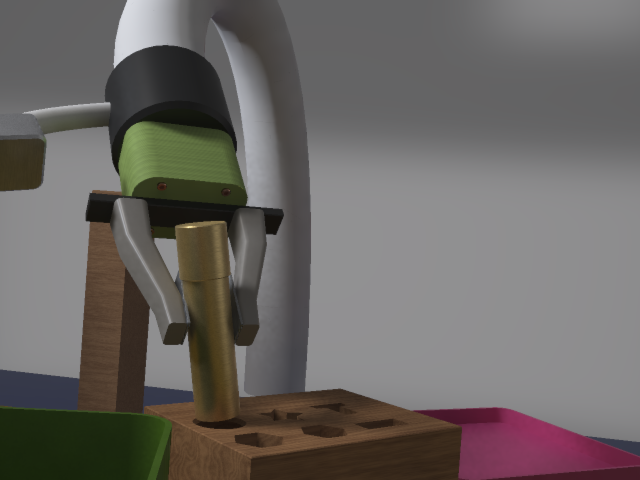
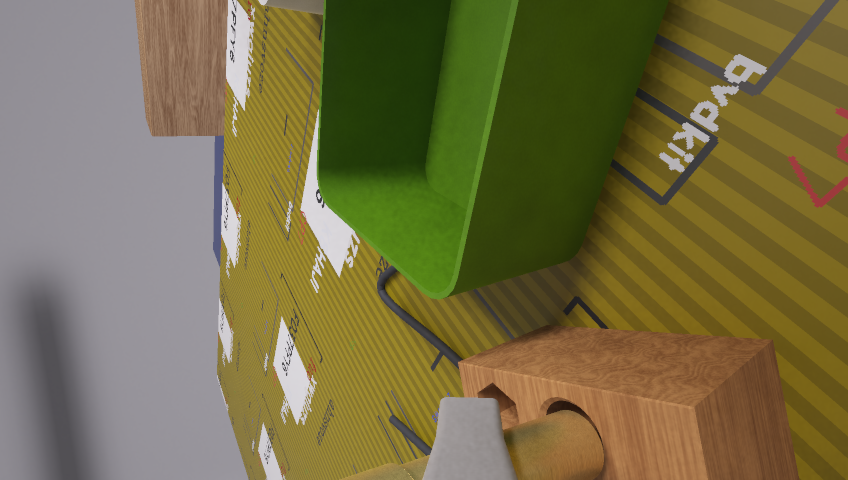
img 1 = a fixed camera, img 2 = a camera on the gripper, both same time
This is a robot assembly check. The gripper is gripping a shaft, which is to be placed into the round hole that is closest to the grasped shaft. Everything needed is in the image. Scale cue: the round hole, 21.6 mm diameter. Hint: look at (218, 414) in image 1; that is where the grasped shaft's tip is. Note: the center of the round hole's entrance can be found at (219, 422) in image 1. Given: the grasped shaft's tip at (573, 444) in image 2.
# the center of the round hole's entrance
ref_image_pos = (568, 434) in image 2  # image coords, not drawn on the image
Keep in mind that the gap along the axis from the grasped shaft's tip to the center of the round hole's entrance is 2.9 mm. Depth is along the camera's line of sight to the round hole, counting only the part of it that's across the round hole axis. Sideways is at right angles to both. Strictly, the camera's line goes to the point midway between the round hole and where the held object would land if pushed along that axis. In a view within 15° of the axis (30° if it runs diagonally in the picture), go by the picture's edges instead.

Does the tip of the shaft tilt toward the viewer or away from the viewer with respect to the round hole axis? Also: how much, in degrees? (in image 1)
4° away
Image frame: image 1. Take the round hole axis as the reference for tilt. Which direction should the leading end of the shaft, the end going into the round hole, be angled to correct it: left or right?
left
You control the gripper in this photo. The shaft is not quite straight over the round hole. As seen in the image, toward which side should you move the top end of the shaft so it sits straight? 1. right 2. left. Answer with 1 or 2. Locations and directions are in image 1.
1
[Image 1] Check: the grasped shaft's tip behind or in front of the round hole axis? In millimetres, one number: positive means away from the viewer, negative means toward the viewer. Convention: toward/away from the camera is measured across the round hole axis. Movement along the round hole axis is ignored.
3.6
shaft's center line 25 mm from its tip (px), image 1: (213, 362)
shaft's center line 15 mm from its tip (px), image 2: (543, 457)
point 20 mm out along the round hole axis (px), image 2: (529, 461)
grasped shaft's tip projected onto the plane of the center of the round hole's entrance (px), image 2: (578, 441)
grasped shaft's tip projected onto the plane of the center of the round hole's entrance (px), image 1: (217, 420)
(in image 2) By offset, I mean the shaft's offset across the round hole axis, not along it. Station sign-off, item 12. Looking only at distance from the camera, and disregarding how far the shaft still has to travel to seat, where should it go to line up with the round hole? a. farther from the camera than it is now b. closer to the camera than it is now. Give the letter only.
a
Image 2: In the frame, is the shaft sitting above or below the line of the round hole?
Below
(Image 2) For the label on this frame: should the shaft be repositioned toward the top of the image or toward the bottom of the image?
Top
